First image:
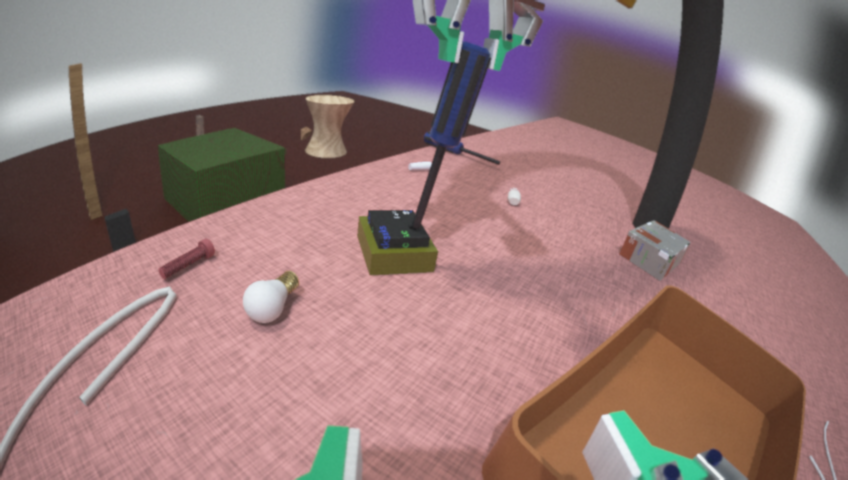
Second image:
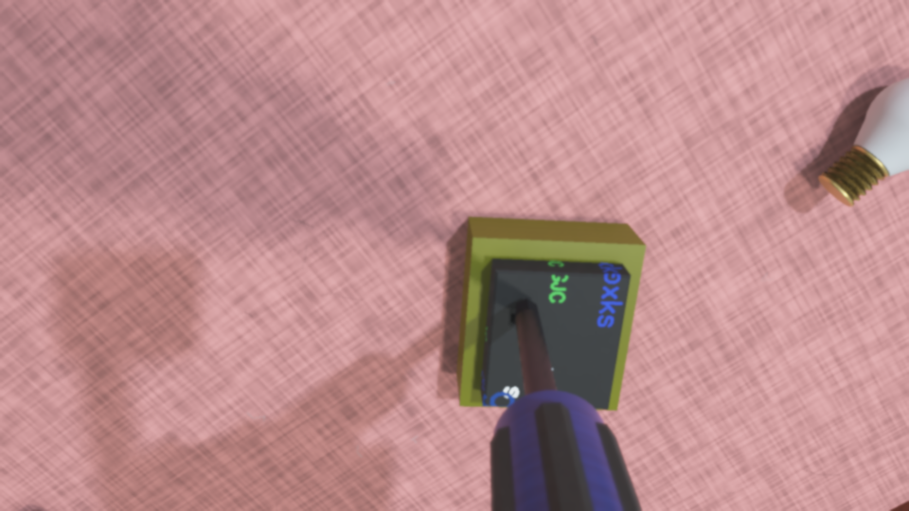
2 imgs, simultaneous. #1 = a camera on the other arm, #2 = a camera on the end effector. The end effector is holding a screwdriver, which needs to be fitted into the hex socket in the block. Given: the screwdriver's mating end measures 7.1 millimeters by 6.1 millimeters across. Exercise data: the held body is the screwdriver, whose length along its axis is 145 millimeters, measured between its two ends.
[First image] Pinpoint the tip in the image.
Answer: [415, 226]
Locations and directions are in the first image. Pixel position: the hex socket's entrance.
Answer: [413, 227]
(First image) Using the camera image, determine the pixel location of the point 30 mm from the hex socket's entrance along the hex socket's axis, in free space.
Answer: [419, 193]
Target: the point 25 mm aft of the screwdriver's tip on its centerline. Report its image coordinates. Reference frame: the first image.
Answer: [424, 199]
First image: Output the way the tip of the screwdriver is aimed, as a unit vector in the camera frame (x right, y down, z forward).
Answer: [-0.27, 0.80, 0.53]
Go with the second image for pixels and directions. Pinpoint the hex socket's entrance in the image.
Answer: [522, 317]
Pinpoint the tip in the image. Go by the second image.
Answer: [525, 309]
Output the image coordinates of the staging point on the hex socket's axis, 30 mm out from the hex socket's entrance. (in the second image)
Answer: [538, 369]
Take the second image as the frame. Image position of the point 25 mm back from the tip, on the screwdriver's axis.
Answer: [531, 341]
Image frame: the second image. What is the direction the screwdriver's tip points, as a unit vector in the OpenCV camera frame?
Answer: [0.04, -0.26, 0.97]
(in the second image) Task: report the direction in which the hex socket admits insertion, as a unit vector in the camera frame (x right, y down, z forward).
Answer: [-0.05, -0.37, 0.93]
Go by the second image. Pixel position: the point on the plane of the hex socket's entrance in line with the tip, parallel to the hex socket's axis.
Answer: [524, 304]
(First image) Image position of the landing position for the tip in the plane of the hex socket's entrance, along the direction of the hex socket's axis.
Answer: [415, 230]
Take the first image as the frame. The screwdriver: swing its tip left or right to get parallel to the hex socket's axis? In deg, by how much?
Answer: 7° right
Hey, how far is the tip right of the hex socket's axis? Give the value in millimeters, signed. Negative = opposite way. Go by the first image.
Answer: 1.5
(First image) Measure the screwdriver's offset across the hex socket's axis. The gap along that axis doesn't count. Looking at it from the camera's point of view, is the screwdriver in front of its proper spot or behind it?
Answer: front
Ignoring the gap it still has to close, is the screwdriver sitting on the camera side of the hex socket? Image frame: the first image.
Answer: Yes
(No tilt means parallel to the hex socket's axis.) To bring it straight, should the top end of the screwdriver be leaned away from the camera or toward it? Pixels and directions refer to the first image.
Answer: Lean it 4 degrees away from the camera.
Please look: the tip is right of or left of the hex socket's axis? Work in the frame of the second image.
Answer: right
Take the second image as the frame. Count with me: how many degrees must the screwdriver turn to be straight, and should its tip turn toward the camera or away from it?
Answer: 8 degrees, toward the camera.
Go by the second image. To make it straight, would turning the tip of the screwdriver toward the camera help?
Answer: Yes
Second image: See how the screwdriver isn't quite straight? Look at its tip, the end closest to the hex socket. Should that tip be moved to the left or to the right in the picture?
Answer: Left
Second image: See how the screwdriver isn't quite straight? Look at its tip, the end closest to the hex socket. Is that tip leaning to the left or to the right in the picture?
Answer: Right
